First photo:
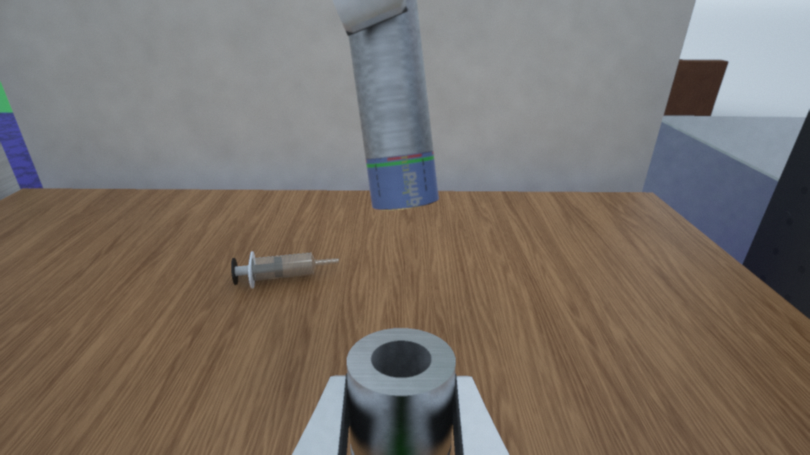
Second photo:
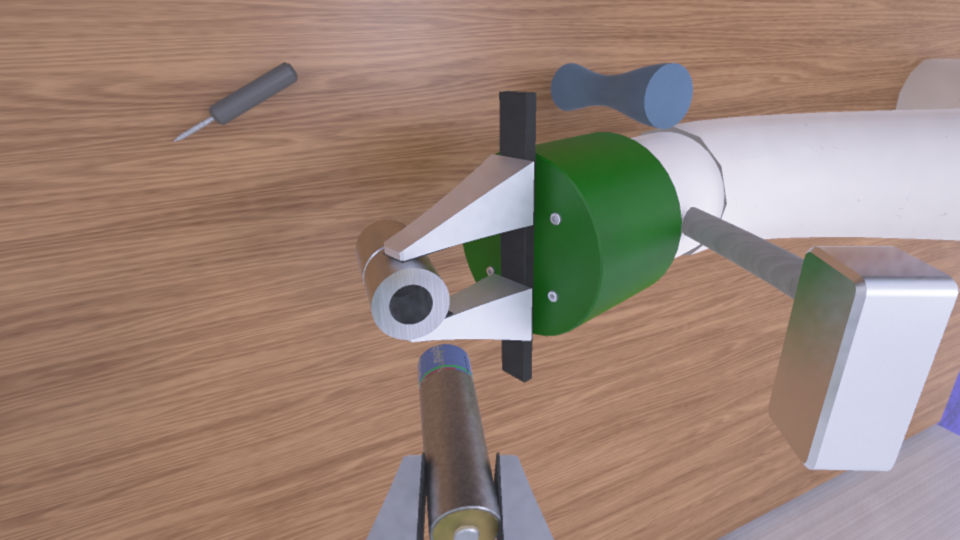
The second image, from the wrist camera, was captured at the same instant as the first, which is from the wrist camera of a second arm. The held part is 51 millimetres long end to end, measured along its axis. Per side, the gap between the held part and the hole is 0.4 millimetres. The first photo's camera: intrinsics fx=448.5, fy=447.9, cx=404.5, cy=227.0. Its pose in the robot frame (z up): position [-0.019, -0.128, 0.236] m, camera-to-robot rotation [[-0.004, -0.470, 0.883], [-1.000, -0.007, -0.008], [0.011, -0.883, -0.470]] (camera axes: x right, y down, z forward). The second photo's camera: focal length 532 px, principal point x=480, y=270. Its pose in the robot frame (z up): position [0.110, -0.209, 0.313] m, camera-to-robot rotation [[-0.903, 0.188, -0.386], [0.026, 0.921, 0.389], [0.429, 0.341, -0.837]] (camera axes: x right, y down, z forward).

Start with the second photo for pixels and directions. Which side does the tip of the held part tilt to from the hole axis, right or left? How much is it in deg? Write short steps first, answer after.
Tip at x=443, y=363
50 mm back along its center line: x=466, y=532
If it were straight, that would be at x=506, y=500
The difference has a component of 50.0 px left
At about 5.29 px/mm, that's 50.0 / 5.29 = 9.5 mm
Its rear end leans asin(9.5 / 50) = 11° that way, so its tip points right
Answer: 11° right

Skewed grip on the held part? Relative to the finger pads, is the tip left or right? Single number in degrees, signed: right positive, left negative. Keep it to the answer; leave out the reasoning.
-7

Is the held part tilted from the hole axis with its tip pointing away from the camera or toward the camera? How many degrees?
4° toward
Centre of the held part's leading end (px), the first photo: x=405, y=204
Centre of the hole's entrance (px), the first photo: x=401, y=358
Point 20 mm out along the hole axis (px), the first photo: x=401, y=285
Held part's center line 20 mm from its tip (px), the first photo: x=393, y=108
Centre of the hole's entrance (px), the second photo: x=411, y=304
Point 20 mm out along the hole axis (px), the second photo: x=423, y=332
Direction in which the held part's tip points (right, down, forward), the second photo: [-0.14, -0.50, 0.85]
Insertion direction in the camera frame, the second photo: [-0.30, -0.37, 0.88]
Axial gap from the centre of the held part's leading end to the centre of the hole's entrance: 40.2 mm
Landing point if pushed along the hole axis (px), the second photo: x=415, y=302
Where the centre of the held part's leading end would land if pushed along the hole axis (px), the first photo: x=404, y=361

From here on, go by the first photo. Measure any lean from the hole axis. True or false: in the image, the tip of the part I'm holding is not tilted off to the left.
True

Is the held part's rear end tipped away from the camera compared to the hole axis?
Yes

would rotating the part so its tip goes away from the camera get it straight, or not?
yes

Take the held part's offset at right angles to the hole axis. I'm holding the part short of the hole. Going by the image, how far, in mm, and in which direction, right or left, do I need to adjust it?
0.8 mm, left

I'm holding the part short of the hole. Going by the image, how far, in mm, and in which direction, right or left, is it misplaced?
0.8 mm, right
